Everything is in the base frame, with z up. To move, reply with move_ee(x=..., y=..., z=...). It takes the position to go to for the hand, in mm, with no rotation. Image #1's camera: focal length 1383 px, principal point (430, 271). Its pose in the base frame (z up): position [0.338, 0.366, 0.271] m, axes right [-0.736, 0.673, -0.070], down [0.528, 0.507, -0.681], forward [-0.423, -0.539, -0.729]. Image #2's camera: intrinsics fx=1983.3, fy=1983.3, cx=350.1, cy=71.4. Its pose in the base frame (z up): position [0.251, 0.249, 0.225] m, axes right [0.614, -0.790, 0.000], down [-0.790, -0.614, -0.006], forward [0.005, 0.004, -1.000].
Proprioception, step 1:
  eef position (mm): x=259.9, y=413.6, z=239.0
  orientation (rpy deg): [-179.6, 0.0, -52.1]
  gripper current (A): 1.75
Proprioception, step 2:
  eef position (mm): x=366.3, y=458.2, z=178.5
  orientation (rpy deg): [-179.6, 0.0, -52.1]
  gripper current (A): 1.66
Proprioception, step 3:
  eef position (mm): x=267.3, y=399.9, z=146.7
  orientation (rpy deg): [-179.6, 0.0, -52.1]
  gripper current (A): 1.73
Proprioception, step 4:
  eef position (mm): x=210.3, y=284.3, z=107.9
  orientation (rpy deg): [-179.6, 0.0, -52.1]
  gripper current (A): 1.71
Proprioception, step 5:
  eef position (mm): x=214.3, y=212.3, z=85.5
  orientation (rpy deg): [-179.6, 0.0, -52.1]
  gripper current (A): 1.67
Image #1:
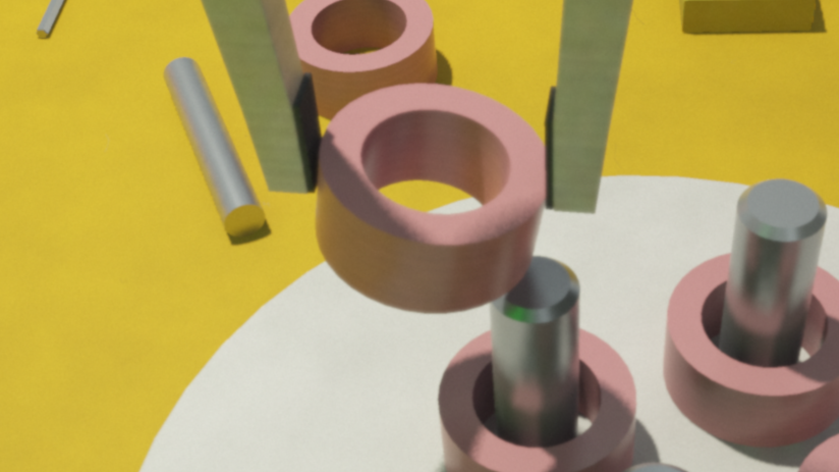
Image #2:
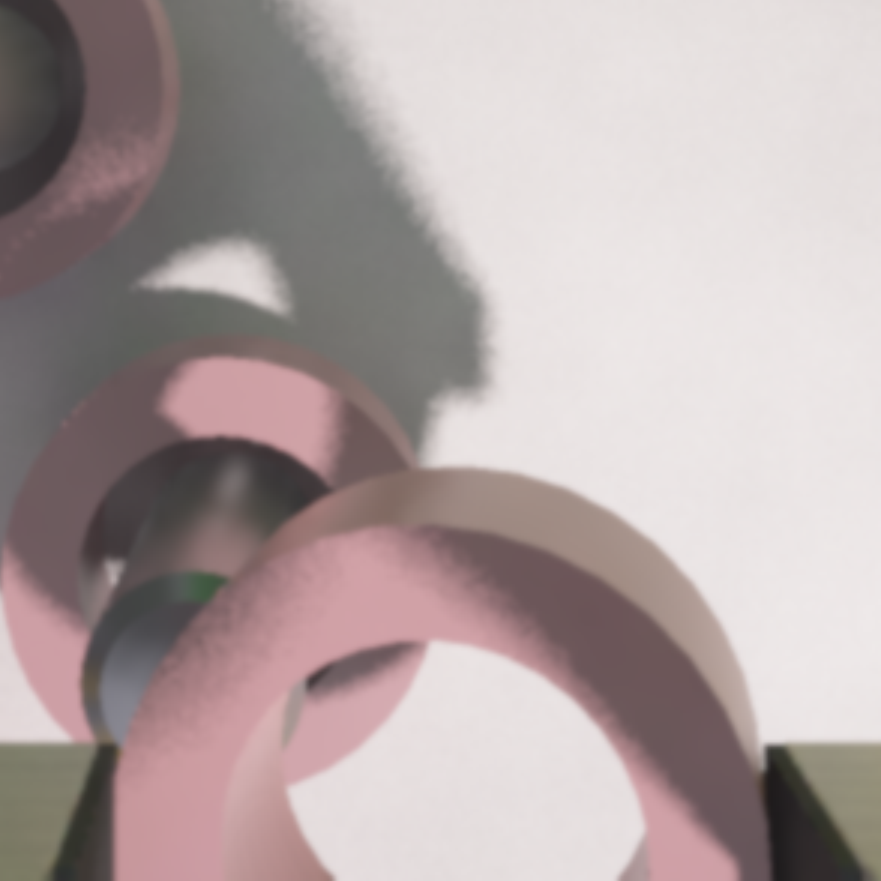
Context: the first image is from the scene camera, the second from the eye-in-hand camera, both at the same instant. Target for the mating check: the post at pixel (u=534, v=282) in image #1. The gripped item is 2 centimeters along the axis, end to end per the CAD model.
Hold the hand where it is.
move_ee(x=214.3, y=212.3, z=85.5)

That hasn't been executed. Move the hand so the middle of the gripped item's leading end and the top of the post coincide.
move_ee(x=201.8, y=230.6, z=74.2)
